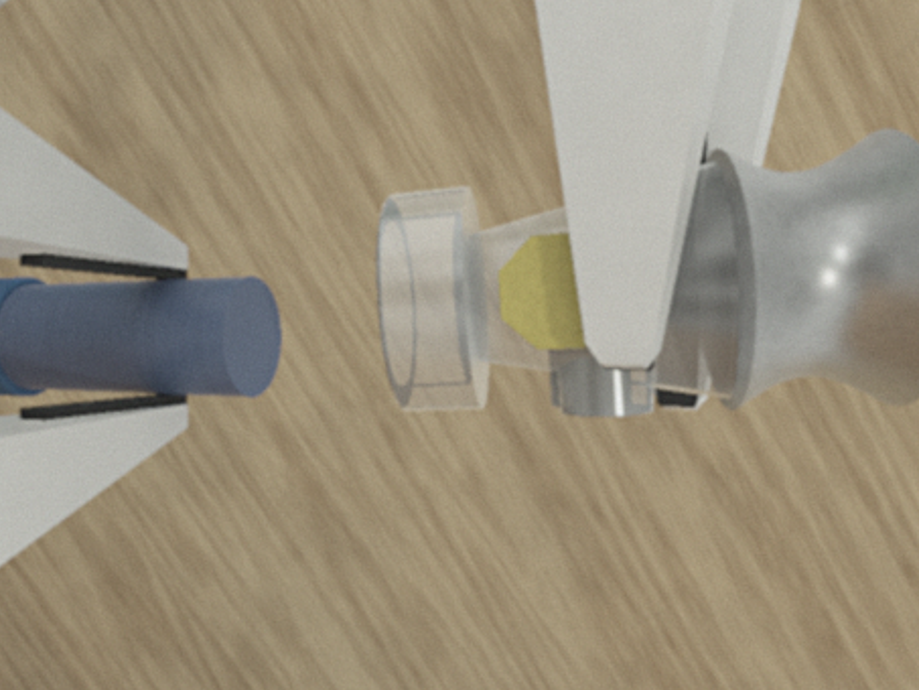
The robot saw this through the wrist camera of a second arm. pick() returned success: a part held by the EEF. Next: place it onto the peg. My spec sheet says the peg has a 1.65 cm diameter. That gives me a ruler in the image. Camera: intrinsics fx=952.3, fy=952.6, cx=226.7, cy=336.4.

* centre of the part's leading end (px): [398, 303]
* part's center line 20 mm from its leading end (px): [601, 288]
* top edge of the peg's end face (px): [253, 276]
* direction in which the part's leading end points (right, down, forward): [-0.94, 0.06, 0.35]
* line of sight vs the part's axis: 79.9°
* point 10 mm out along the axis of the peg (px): [320, 336]
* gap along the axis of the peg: 0.027 m
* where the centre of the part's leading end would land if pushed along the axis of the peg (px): [182, 307]
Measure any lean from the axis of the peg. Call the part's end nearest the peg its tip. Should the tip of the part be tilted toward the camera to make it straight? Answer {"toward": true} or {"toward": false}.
{"toward": false}
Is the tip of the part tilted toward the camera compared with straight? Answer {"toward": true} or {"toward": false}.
{"toward": true}
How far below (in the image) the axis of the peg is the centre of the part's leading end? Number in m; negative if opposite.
-0.004
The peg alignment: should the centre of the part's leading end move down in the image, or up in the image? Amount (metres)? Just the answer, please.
0.004 m down
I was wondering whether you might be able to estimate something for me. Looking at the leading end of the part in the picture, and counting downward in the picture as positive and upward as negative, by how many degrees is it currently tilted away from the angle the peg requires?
+3.1°
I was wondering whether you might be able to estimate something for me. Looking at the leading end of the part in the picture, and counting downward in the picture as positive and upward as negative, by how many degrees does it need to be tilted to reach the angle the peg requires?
-3.1°
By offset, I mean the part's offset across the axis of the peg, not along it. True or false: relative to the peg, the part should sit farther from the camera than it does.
True
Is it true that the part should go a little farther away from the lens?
Yes
